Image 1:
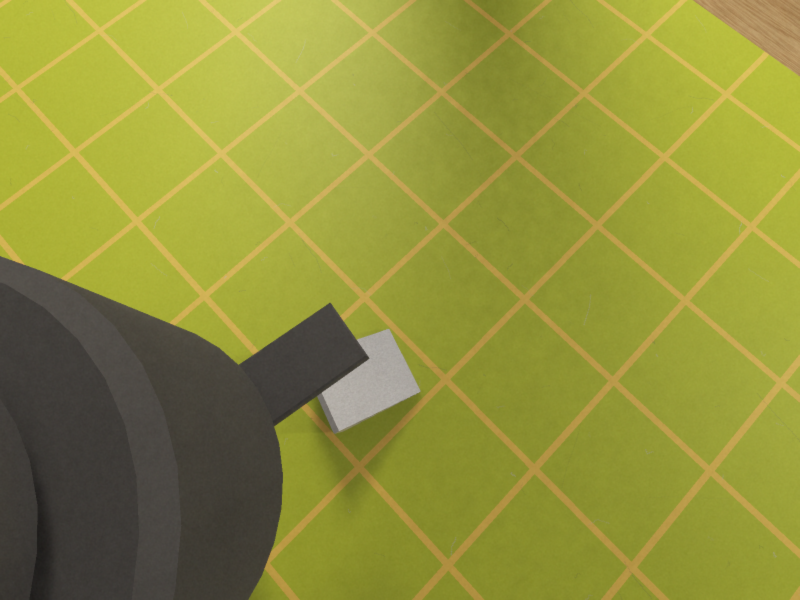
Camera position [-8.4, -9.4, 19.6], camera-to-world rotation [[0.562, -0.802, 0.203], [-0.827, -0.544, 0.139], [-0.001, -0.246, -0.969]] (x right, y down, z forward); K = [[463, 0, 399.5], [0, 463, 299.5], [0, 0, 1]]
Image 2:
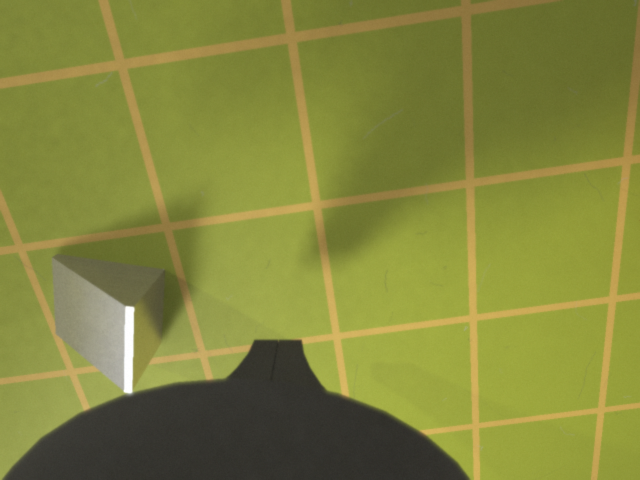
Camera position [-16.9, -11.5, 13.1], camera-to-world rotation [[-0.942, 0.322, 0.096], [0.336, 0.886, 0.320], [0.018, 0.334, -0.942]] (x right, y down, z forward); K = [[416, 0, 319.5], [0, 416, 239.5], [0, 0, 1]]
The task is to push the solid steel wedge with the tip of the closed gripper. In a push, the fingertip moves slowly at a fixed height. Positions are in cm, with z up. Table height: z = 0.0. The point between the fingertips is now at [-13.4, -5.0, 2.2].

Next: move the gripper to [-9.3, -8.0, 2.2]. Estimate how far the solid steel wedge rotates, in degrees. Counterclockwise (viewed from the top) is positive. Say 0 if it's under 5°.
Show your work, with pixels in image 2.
The push goes from [278, 346] to [108, 306].
In image 2, it goes mostly left.
The center of mass is at [113, 315]. Projected to the push's height, it's at [93, 337].
The push's line passes above the center of mass.
Pushing left, above the center of mass, turns it counterclockwise.
Answer: 33
